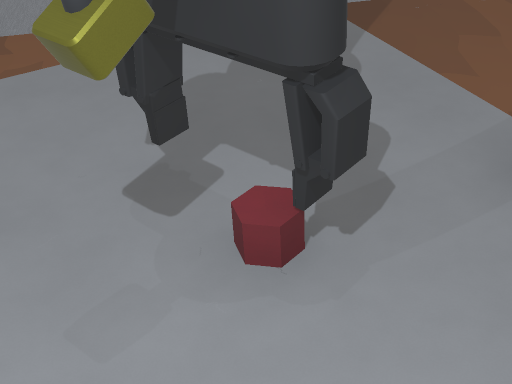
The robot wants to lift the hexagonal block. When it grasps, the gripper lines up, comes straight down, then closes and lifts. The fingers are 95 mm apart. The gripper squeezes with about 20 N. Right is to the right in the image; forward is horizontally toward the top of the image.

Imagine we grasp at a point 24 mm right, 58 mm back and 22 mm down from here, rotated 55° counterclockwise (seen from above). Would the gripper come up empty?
Yes.
